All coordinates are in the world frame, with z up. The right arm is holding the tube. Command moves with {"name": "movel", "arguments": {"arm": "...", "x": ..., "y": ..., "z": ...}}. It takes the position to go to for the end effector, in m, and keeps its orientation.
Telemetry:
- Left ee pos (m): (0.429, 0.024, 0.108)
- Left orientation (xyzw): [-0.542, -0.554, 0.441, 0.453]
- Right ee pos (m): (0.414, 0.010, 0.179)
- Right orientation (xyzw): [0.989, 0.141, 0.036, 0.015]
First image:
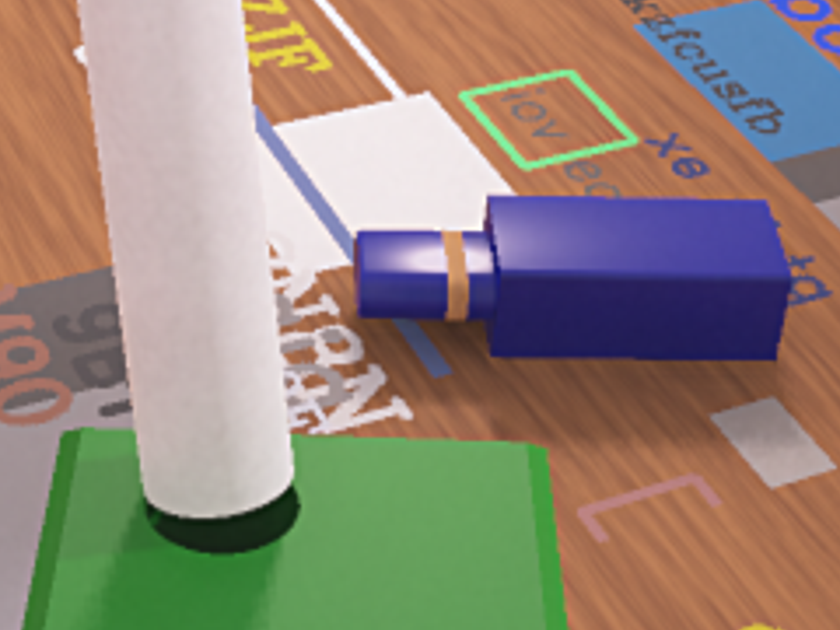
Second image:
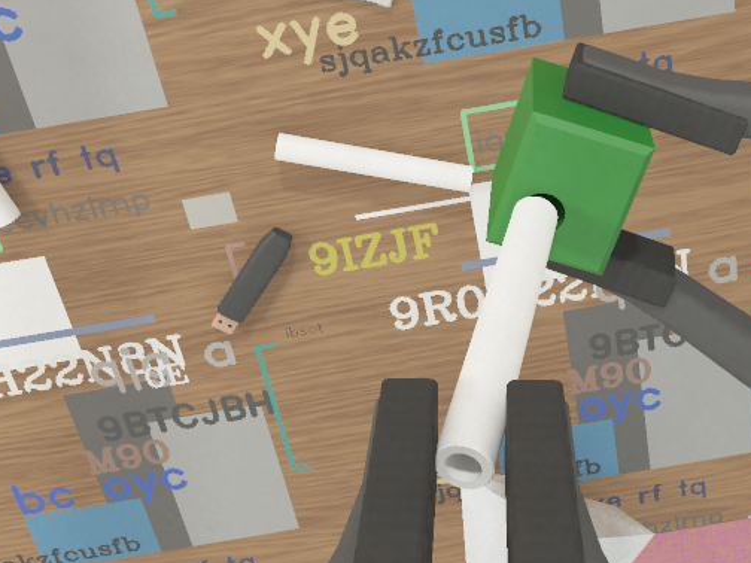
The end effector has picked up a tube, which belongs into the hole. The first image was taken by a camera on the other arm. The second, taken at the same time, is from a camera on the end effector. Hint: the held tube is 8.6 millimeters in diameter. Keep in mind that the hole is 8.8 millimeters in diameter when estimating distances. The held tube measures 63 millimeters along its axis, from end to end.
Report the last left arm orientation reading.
[-0.542, -0.554, 0.441, 0.453]
